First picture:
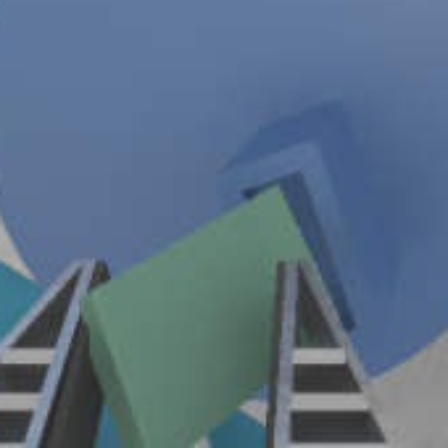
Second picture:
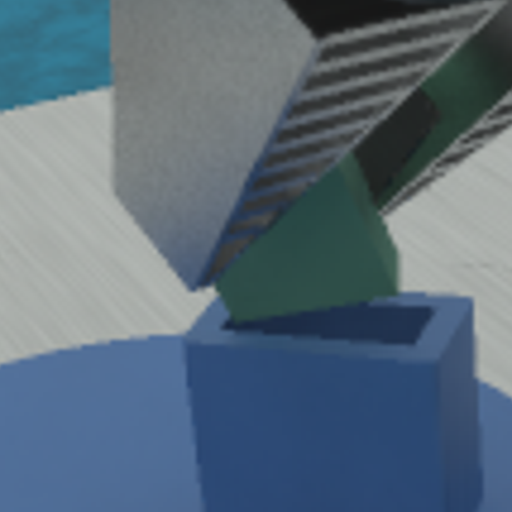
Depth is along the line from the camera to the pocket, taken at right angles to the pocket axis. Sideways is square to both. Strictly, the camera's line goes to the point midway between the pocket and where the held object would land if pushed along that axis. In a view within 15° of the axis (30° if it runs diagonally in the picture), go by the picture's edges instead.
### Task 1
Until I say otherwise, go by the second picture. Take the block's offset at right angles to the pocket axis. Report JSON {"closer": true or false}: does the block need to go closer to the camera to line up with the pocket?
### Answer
{"closer": true}

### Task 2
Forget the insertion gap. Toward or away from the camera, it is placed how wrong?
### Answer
Too far away from the camera

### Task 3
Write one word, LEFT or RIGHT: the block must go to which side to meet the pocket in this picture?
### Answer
RIGHT

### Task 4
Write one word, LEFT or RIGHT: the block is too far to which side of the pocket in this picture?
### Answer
LEFT

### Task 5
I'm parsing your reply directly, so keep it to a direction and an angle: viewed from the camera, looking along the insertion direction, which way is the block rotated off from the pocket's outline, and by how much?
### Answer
counterclockwise 12°

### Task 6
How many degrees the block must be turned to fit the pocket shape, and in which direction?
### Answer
12° clockwise

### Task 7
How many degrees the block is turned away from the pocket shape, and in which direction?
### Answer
12° counterclockwise

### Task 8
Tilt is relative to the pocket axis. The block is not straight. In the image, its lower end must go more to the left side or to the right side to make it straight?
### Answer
left

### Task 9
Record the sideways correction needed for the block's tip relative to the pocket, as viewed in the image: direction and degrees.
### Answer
Left, 14°

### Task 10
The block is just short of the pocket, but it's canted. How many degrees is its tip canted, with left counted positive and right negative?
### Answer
-14°

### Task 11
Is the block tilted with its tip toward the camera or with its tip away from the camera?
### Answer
It's tilted 28° with its tip away from the camera.
